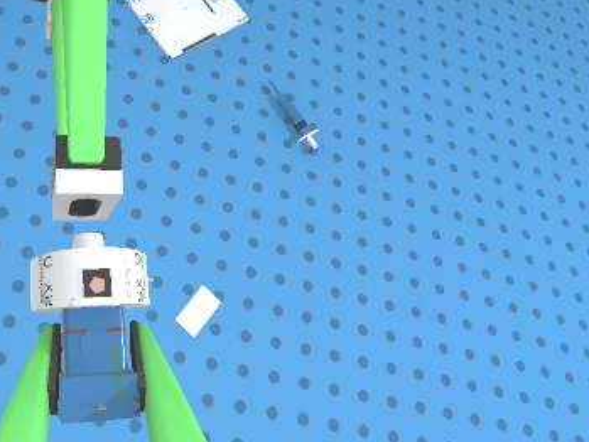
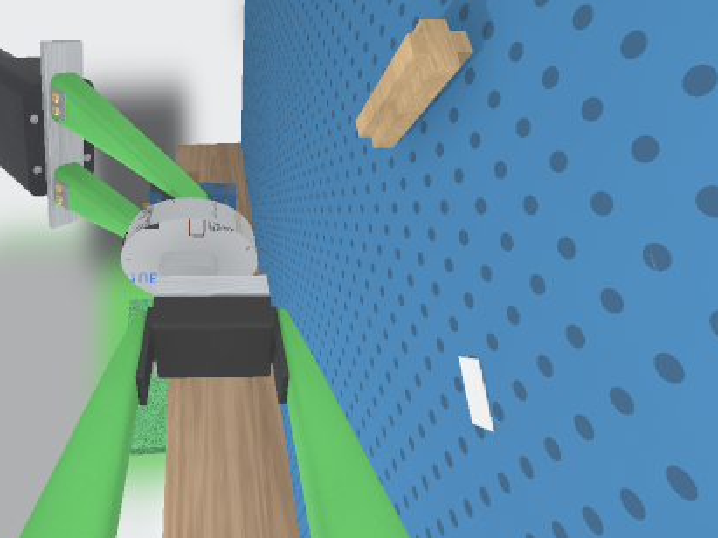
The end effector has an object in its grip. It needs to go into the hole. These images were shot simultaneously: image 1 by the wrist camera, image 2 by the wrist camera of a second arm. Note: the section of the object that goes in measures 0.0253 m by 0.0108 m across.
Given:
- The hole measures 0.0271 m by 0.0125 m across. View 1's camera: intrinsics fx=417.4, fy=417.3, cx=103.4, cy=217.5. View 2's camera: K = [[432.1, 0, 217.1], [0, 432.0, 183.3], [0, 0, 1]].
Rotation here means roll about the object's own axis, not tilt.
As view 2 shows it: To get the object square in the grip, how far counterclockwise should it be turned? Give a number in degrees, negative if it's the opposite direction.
-6

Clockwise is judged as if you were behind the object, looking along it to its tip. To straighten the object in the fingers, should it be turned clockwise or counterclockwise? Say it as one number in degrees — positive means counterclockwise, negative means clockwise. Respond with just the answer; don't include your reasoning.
6

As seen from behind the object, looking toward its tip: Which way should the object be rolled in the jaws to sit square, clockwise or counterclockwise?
counterclockwise

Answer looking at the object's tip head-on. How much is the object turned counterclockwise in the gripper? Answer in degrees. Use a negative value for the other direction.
6

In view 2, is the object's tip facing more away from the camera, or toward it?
toward
